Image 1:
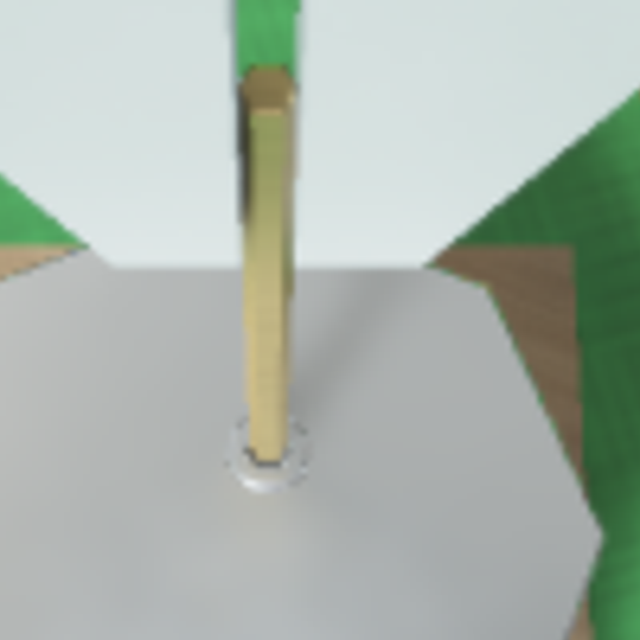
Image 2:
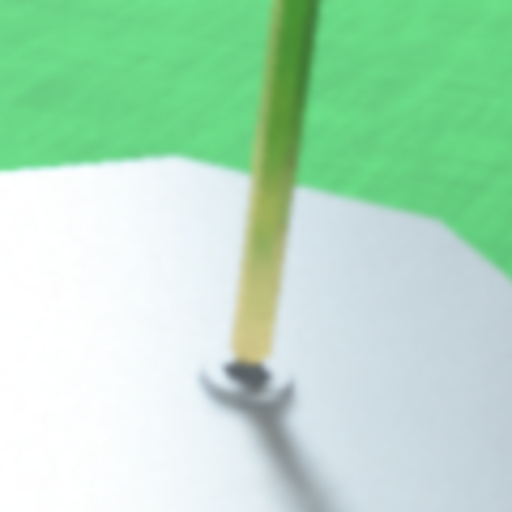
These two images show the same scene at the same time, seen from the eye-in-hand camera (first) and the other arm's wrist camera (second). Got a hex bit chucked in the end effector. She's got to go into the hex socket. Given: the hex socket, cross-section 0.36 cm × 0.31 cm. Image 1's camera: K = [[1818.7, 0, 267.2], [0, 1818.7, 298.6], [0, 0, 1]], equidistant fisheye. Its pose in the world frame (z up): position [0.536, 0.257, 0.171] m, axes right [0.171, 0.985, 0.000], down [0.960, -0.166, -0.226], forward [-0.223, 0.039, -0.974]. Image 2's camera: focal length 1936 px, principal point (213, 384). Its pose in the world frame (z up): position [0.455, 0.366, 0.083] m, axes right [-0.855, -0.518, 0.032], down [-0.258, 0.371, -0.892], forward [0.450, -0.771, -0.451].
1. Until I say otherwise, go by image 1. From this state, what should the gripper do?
It's lined up and straight, so slide it straight in.
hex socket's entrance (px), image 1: (268, 449)
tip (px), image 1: (268, 445)
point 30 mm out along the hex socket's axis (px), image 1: (268, 339)
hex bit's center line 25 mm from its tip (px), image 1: (268, 356)
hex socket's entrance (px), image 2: (247, 371)
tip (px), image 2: (249, 354)
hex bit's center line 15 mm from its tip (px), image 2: (276, 156)
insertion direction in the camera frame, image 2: [-0.11, 0.86, 0.51]
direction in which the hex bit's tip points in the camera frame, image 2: [-0.11, 0.86, 0.50]
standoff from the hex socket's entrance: 1.4 mm
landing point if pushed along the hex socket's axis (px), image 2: (247, 371)
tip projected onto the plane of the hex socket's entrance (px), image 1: (268, 449)
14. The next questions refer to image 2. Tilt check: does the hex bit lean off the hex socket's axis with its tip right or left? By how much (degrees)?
0°
